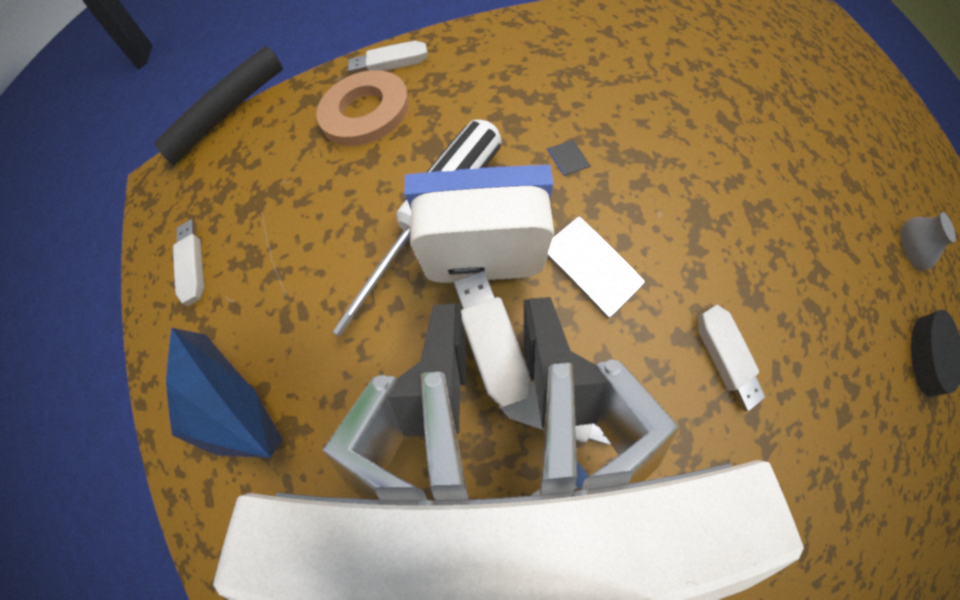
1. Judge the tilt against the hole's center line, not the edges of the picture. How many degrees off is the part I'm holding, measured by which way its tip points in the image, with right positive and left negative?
-16°
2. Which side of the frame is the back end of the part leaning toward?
Right
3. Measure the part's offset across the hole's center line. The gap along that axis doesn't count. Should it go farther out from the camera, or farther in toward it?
Farther in toward the camera, 3 mm.
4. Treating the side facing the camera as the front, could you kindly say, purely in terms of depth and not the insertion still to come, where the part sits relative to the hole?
Behind it
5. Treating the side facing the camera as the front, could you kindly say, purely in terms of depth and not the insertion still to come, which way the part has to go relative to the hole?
Toward the front
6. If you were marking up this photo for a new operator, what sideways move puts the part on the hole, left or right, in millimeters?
Left, 1 mm
